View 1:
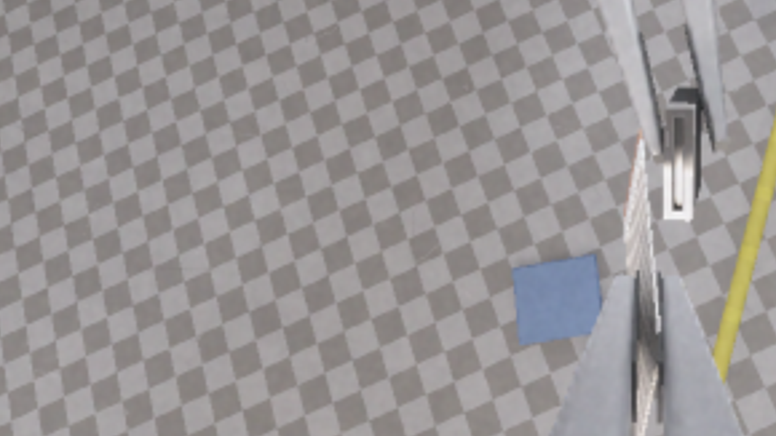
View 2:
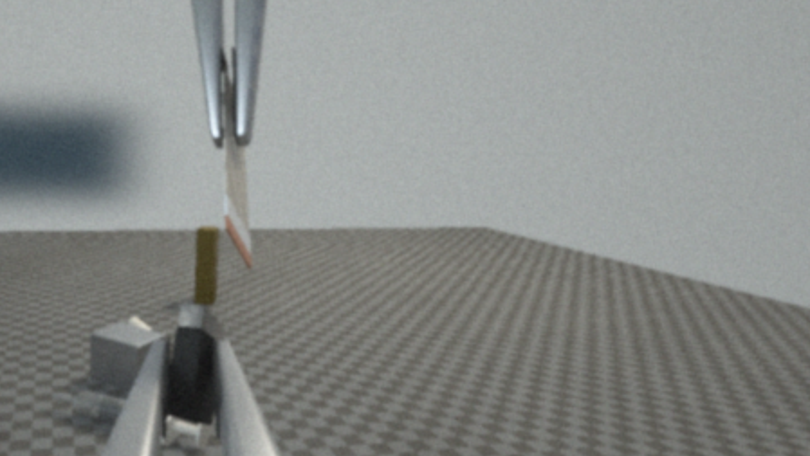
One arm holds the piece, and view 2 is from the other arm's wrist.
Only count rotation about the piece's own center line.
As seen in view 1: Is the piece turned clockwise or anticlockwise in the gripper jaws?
Clockwise

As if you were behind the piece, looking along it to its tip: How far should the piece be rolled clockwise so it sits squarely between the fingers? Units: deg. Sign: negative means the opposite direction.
-9

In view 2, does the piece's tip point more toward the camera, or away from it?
Toward

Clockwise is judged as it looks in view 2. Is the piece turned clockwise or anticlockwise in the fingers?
Anticlockwise

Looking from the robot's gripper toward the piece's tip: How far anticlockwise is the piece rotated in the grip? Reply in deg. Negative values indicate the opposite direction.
-9
